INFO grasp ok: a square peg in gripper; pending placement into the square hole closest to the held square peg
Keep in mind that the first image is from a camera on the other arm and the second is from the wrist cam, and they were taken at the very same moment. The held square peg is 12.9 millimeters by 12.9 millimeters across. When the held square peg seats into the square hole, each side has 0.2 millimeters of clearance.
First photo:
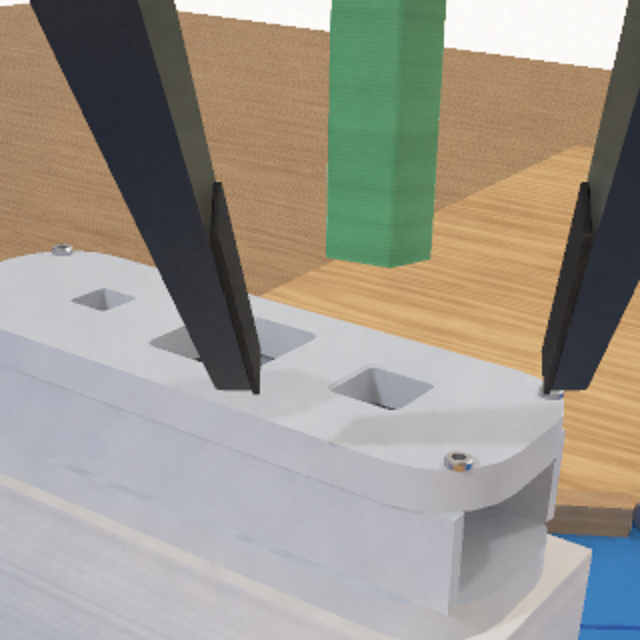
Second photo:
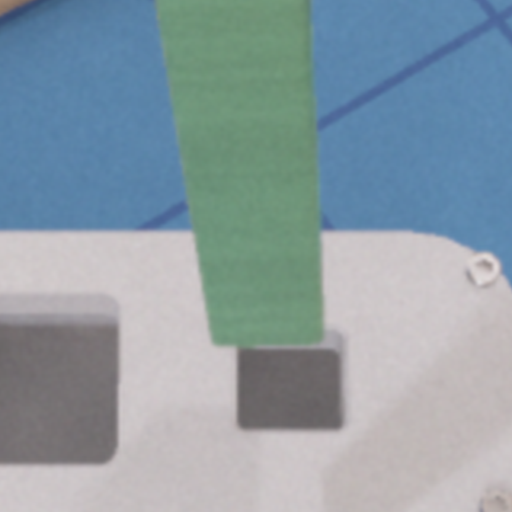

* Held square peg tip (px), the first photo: (378, 257)
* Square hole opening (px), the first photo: (383, 385)
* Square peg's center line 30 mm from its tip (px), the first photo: (387, 49)
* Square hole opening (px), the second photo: (290, 378)
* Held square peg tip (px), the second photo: (266, 295)
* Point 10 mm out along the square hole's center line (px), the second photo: (293, 349)
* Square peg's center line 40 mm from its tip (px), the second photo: (245, 85)
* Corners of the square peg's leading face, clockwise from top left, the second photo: (210, 248), (322, 245), (325, 344), (209, 347)
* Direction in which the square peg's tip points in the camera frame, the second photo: [0.07, 0.48, 0.87]
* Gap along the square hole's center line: 20.2 mm
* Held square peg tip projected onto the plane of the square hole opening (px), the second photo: (263, 357)
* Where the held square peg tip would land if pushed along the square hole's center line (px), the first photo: (375, 375)
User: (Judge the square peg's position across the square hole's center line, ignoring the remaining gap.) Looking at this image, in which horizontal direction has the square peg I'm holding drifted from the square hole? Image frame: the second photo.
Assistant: To the left.
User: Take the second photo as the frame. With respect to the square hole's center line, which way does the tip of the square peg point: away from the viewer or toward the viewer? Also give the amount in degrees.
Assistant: Toward, 7°
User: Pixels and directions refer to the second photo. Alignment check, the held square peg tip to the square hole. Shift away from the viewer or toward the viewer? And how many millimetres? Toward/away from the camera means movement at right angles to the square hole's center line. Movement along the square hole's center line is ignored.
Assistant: Toward, 2.5 mm
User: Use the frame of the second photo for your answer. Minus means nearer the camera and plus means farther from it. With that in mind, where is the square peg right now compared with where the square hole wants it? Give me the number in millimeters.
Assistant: +2.5 mm
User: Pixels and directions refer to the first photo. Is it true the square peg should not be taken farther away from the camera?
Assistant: Yes
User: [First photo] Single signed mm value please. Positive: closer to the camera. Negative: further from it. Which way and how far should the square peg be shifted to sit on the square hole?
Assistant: 4.2
